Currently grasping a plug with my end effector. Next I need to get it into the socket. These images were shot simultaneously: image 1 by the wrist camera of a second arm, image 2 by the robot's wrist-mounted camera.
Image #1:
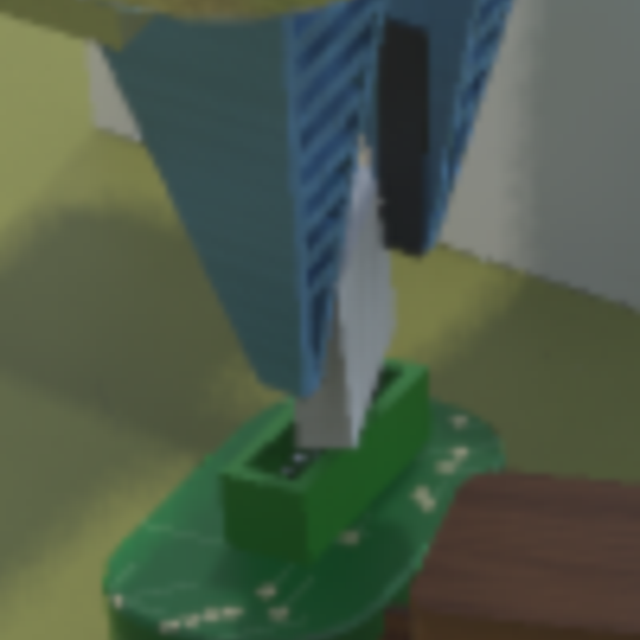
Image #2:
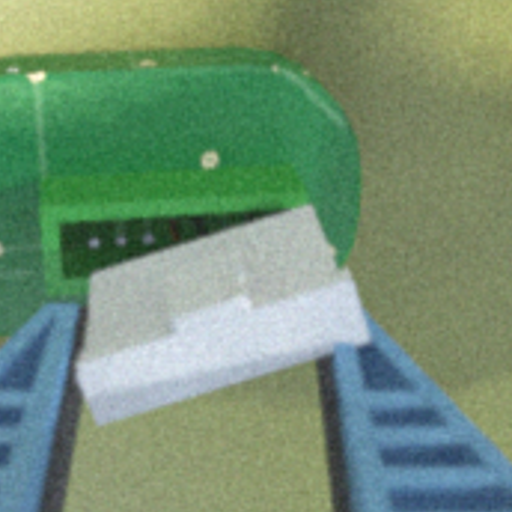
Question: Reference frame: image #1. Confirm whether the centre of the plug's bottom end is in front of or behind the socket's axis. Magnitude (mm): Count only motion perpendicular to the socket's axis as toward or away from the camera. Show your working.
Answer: Image #1: leading end at (348, 386), socket at (326, 417)
Image #2: leading end at (209, 261), socket at (177, 243)
Let g be the gap along the axis, d the offset away from image #1's camera, and s the offset to the right in image #1
s ≈ 2.3 mm
In image #1 it looks 2.7 mm out along the axis: 0.86 g + 0.51 d = 2.7
In image #2 it looks 2.4 mm across the axis (right is positive): 0.94 d + 0.33 s = 2.4
Solving: g = 2.1 mm, d = 1.7 mm
Final answer: Behind, 1.7 mm

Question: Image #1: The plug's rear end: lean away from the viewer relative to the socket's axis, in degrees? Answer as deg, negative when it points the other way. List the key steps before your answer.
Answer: If it were straight, the plug would be seen about 60° from end-on
It's seen about 57° from end-on
Its rear end leans 60 - 57 = 3° toward the viewer, so its leading end points away from the viewer
Final answer: -3

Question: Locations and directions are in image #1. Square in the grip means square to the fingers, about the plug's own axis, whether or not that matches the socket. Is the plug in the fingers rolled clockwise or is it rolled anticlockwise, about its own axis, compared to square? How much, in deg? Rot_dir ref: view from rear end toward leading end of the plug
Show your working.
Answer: Across its leading end, its midline runs from (321, 385) to (375, 387)
Square in the fingers, that would run from (324, 381) to (372, 392)
So it's rolled about 17° anticlockwise
Final answer: Anticlockwise, 17 deg

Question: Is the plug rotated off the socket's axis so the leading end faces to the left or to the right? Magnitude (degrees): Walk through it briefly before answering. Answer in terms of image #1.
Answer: Leading end at (348, 386)
10 mm back along its center line: (339, 293)
If it were straight, that would be at (342, 290)
The difference has a component of 3.2 px to the left
At about 11.12 px/mm, that's 3.2 / 11.12 = 0.3 mm
Its rear end leans asin(0.3 / 10) = 2° that way, so its leading end points to the right
Final answer: Right, 2 deg

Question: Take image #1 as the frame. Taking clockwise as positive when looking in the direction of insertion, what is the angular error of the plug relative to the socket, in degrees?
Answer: -17°

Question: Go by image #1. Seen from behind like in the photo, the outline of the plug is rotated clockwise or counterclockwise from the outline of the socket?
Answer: counterclockwise
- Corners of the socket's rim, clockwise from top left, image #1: (242, 467), (353, 359), (406, 370), (297, 480)
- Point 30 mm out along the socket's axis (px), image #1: (305, 119)
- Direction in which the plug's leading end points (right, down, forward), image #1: [0.01, 0.83, 0.55]
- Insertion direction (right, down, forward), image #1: [-0.01, 0.87, 0.50]
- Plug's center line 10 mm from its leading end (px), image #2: (216, 311)
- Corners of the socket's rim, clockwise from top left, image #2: (58, 222), (291, 208), (291, 264), (62, 279)
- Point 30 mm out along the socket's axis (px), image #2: (220, 419)
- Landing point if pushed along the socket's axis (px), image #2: (206, 252)
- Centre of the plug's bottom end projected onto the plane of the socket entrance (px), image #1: (349, 406)
